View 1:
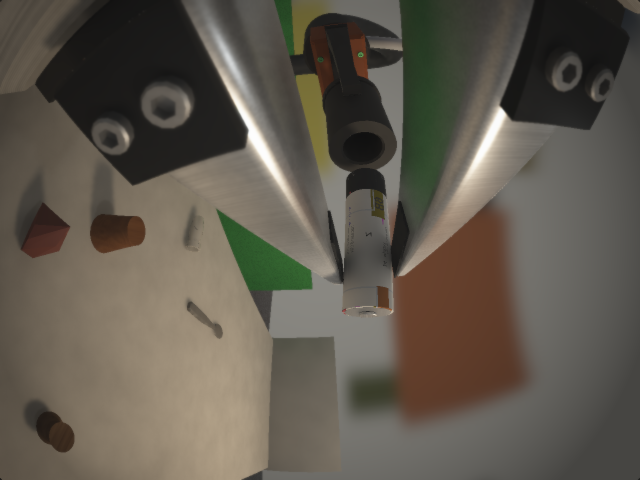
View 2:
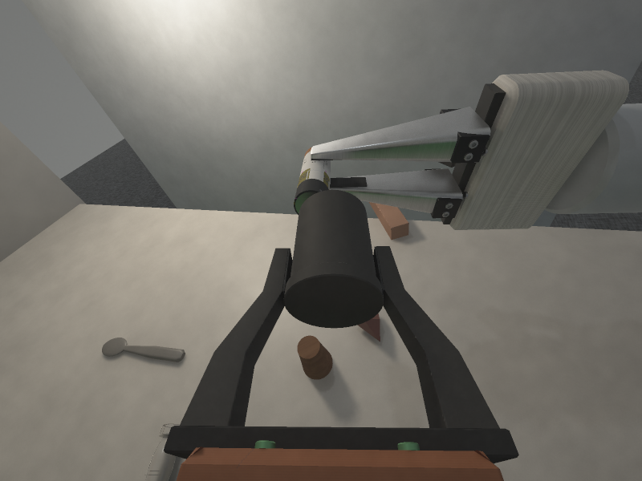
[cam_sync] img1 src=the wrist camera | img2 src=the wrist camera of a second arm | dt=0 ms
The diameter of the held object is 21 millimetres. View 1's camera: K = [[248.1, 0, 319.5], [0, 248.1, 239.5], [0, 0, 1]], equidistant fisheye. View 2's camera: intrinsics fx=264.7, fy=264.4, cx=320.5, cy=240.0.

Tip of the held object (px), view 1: (365, 181)
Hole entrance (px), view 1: (363, 149)
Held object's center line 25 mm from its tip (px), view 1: (367, 219)
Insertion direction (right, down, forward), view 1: [-0.03, -0.87, 0.48]
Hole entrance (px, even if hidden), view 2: (332, 218)
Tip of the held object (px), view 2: (311, 206)
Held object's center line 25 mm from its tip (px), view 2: (314, 186)
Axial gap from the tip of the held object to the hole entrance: 12.4 mm
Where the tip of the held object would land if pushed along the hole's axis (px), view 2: (310, 220)
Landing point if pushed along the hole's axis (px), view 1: (362, 165)
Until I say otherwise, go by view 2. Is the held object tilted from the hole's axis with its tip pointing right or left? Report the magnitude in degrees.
1 degree left
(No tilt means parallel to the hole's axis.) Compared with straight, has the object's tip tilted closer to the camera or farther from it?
Closer to the camera.
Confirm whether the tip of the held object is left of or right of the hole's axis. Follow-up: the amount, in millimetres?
12.2 mm left
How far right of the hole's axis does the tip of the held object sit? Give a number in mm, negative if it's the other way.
-12.2
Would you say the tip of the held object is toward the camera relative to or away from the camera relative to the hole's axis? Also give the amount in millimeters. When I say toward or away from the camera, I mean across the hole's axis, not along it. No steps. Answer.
1.9 mm away
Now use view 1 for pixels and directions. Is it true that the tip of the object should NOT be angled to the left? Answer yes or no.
no
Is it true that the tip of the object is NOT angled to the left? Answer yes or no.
yes
